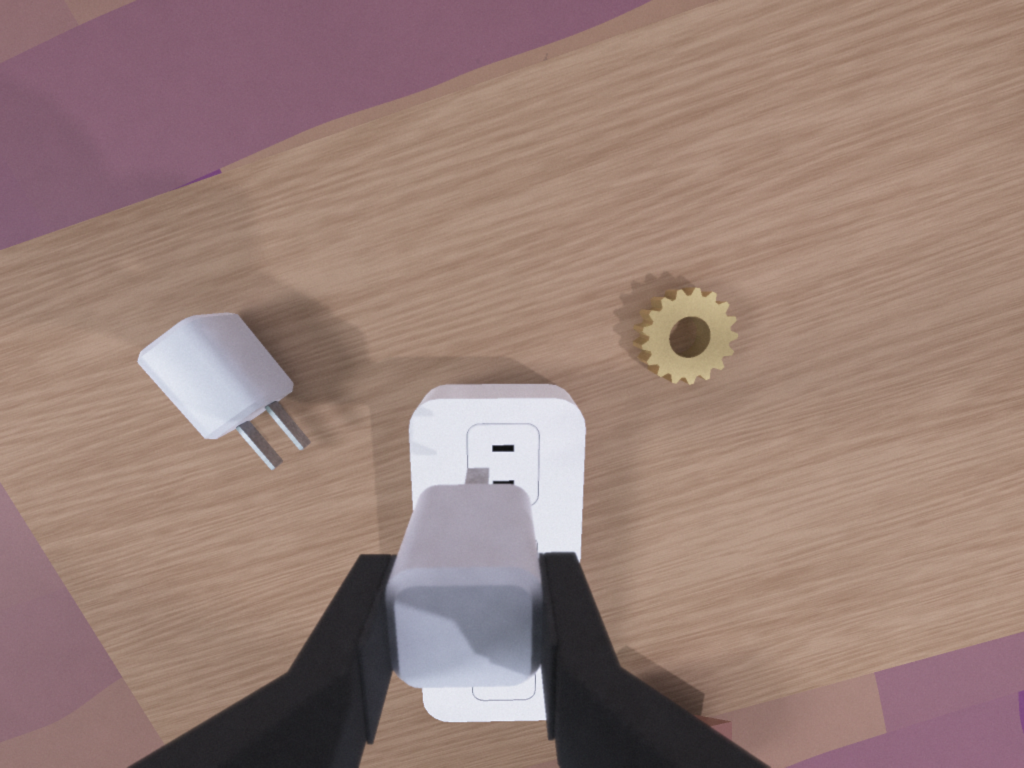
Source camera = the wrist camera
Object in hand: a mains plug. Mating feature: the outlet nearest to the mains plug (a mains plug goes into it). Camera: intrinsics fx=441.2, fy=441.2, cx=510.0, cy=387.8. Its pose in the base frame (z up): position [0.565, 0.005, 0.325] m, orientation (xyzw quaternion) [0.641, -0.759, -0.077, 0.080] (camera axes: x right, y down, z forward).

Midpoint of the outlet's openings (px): (503, 466)
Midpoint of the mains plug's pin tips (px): (478, 489)
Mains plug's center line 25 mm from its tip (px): (473, 542)
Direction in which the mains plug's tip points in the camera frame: [-0.02, -0.27, 0.96]
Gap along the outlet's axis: 21.5 mm
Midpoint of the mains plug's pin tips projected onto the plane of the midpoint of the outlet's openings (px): (481, 461)
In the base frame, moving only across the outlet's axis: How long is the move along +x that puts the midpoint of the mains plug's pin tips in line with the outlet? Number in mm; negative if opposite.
-3.1
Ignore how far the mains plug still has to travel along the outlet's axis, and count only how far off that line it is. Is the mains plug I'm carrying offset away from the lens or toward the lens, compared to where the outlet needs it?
It's offset toward the lens.
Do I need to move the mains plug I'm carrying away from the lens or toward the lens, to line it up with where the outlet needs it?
I need to move it away from the lens.
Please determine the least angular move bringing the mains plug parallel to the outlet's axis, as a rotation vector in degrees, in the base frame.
[0, 3, 0]
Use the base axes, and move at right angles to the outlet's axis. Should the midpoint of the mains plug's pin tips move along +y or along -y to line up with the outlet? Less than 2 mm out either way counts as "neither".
-y
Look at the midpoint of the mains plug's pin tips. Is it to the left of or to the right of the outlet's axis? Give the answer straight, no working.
Left
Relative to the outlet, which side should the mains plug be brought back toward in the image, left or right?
Right
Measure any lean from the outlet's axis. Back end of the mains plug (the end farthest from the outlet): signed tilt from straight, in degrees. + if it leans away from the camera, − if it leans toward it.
3°
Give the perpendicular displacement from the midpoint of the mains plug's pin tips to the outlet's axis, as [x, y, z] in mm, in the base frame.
[-3.1, -6.8, 0.0]
